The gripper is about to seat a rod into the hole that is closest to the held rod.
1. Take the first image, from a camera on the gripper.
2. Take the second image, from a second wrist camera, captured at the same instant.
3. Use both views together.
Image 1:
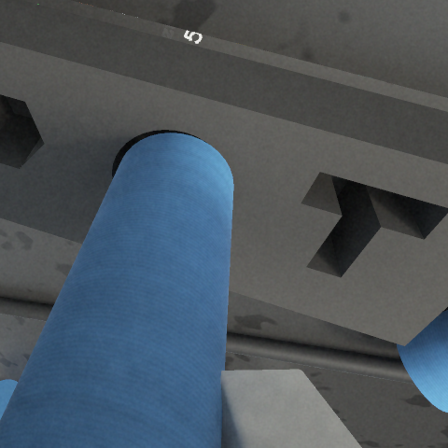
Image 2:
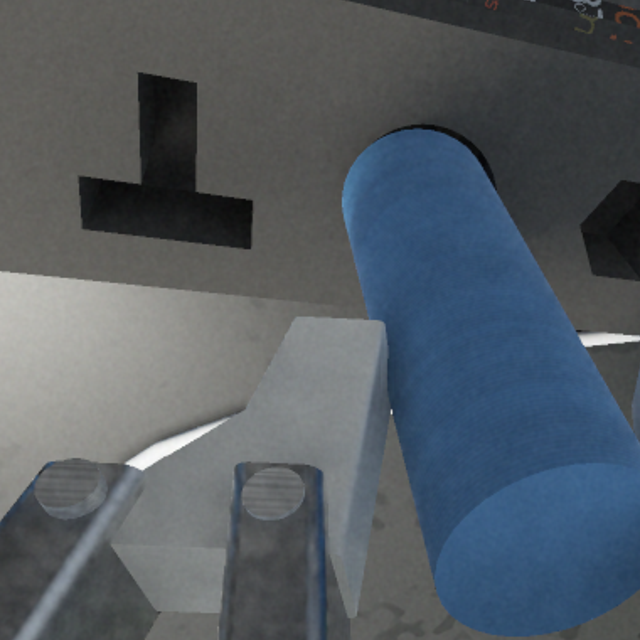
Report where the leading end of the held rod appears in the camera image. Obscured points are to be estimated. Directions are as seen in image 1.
(173, 184)

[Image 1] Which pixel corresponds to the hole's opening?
(168, 180)

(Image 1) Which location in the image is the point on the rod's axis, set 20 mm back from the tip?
(154, 259)

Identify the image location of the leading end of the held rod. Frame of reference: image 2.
(417, 203)

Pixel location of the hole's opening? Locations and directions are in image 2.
(423, 201)

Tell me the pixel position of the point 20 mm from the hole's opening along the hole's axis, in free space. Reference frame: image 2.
(448, 263)

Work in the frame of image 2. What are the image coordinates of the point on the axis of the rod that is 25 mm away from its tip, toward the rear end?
(454, 296)

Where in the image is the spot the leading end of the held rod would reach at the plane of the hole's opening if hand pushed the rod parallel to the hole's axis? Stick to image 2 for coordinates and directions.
(416, 201)

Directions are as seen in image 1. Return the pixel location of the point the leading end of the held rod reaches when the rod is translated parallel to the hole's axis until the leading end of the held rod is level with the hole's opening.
(174, 181)

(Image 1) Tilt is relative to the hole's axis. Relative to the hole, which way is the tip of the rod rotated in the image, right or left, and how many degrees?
Right, 2 degrees

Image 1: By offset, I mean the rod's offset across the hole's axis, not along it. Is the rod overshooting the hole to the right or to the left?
right

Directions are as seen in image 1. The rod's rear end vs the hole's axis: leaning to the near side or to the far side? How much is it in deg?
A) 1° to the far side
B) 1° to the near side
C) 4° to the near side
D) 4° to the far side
C

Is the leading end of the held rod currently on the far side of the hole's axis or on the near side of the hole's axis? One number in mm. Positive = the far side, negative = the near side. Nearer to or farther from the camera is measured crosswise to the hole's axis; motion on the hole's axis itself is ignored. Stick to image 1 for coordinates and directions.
0.0
